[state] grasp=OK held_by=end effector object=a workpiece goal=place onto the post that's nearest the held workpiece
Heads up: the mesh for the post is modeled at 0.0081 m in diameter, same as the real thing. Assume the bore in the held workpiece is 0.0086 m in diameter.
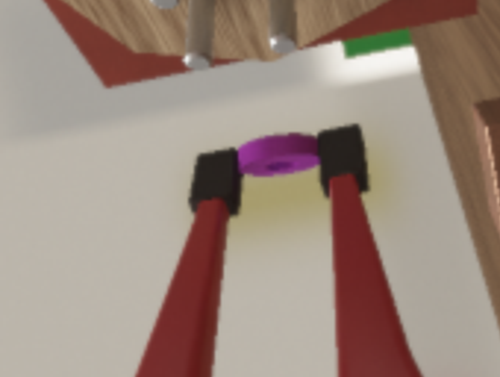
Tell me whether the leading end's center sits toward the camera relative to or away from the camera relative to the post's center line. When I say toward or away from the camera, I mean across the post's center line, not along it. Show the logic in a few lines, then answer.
Leading end at (279, 145), post at (284, 46)
Gap along the axis ≈ 32.1 mm
Pushed straight on, it lands at (275, 53)
Its miss has a component of 6.1 px away from the camera
Scale that way ≈ 2.43 px/mm
Offset = 6.1 / 2.43 = 2.5 mm
=> Away

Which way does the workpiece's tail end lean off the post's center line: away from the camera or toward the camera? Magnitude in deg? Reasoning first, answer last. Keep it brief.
If it were straight, the workpiece would be seen about 54° from end-on
It's seen about 75° from end-on
Its tail end leans 75 - 54 = 21° away from the camera, so its leading end points toward the camera
=> Away, 21°

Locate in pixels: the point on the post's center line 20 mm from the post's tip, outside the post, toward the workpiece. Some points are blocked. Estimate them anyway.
(287, 101)

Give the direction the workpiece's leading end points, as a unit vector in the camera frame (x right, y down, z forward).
[-0.13, -0.93, 0.34]

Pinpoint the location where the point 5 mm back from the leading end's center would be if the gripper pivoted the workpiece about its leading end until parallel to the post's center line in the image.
(279, 161)
